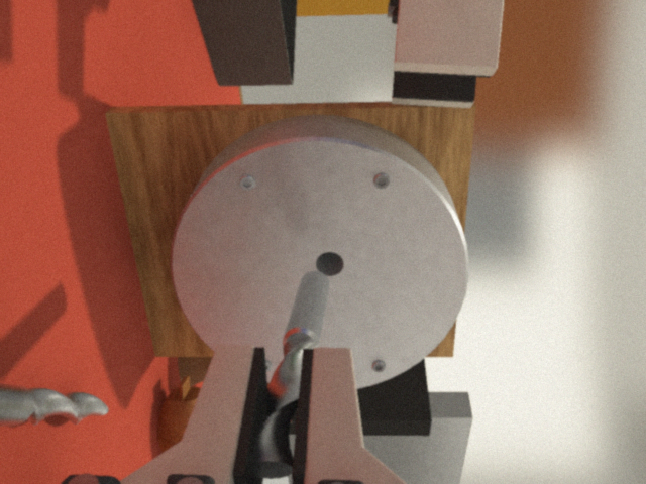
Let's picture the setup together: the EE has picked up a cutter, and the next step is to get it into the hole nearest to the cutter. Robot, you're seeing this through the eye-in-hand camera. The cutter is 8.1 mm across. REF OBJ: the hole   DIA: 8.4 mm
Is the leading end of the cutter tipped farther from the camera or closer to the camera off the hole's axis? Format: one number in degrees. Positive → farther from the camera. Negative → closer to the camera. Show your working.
Leading end at (315, 283)
50 mm back along its center line: (288, 392)
If it were straight, that would be at (302, 418)
The difference has a component of 23.6 px closer to the camera
At about 3.78 px/mm, that's 23.6 / 3.78 = 6.2 mm
Its rear end leans asin(6.2 / 50) = 7° that way, so its leading end points farther from the camera
=> 7
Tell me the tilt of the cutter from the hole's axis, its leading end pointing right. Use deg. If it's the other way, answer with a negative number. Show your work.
Leading end at (315, 283)
50 mm back along its center line: (288, 392)
If it were straight, that would be at (302, 418)
The difference has a component of 15.4 px left
At about 5.07 px/mm, that's 15.4 / 5.07 = 3.0 mm
Its rear end leans asin(3.0 / 50) = 3° that way, so its leading end points right
=> 3
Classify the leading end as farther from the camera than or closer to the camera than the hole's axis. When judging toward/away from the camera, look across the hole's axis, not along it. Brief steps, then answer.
Leading end at (315, 283), hole at (329, 264)
Gap along the axis ≈ 16.5 mm
Pushed straight in, it lands at (318, 253)
Its miss has a component of 10.0 px closer to the camera
Scale that way ≈ 2.92 px/mm
Offset = 10.0 / 2.92 = 3.4 mm
=> closer
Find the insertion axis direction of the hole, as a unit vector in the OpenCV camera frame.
[0.04, -0.48, 0.88]
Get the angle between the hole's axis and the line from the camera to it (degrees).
31
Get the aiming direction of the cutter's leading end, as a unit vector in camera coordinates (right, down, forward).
[0.09, -0.36, 0.93]
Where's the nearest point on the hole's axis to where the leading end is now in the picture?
(327, 295)
